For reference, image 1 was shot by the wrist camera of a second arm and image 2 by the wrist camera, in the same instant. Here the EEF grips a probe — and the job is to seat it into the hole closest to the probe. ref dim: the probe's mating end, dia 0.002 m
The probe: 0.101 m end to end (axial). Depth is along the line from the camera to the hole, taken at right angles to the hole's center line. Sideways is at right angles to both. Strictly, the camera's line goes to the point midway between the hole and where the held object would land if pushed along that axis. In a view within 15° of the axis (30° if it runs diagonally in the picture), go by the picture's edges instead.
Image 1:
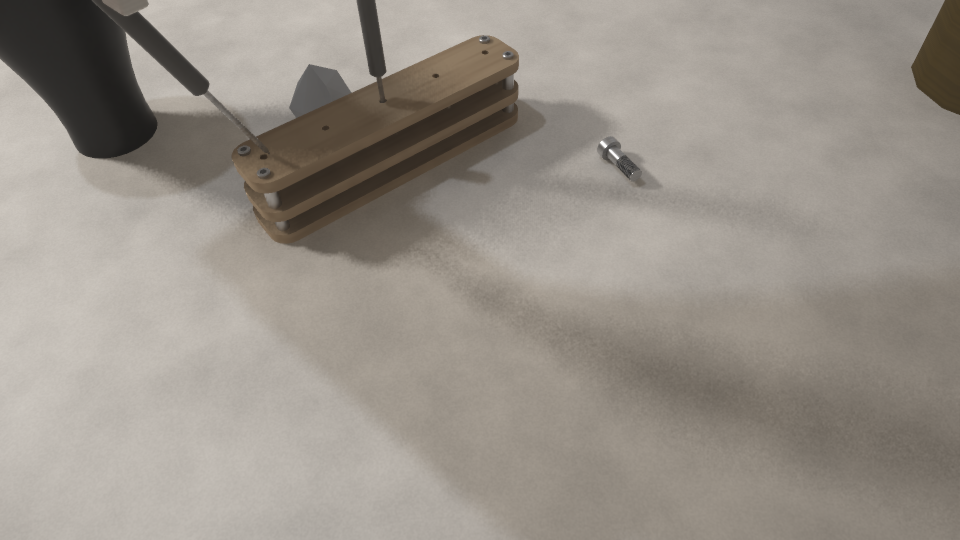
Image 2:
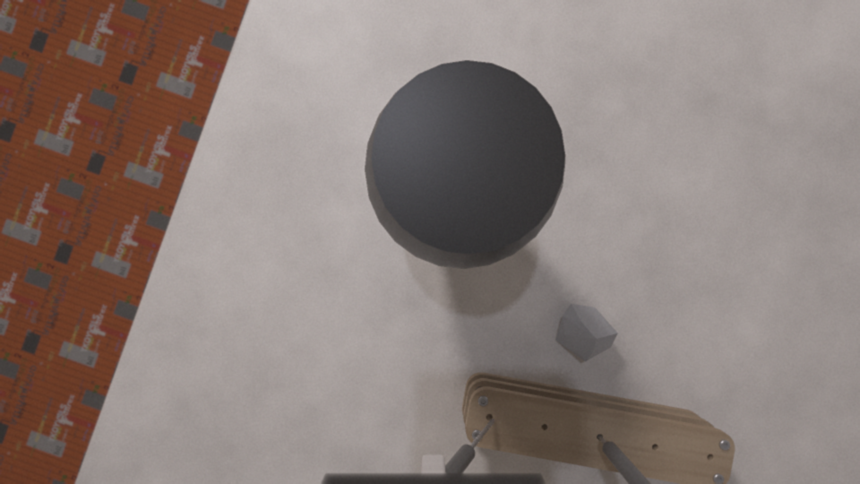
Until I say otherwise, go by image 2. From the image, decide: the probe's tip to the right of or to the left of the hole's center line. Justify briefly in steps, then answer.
Tip at (494,418), hole at (489,417)
Gap along the axis ≈ 0.2 mm
Pushed straight in, it lands at (494,418)
Its miss has a component of 4.1 px to the right
Scale that way ≈ 2.2 px/mm
Offset = 4.1 / 2.2 = 1.9 mm
Answer: right
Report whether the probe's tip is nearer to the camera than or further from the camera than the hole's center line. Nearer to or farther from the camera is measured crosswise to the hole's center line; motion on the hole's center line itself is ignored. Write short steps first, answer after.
Image 2: tip at (494,418), hole at (489,417)
Image 1: tip at (269,154), hole at (263,156)
Let g be the gap along the axis, d the offset away from image 2's camera, and s the offset to the right in image 2
s ≈ 1.9 mm
In image 2 it looks 1.3 mm out along the axis: 0.33 g + 0.94 d - 0.01 s = 1.3
In image 1 it looks 0.3 mm out along the axis: 0.79 g - 0.45 d + 0.42 s = 0.3
Solving: g = 0.1 mm, d = 1.4 mm
Answer: further
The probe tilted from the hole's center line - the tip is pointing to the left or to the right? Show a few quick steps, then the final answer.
Tip at (494,418)
50 mm back along its center line: (458,463)
If it were straight, that would be at (510,466)
The difference has a component of 49.1 px to the left
At about 2.76 px/mm, that's 49.1 / 2.76 = 17.8 mm
Its back end leans asin(17.8 / 50) = 21° that way, so its tip points to the right
Answer: right
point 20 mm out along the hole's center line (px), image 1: (247,111)
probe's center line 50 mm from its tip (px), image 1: (177,65)
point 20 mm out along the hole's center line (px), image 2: (494,433)
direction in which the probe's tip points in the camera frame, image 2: [0.37, -0.01, 0.93]
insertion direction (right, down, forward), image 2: [0.00, 0.00, 1.00]
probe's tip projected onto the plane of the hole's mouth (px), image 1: (269,154)
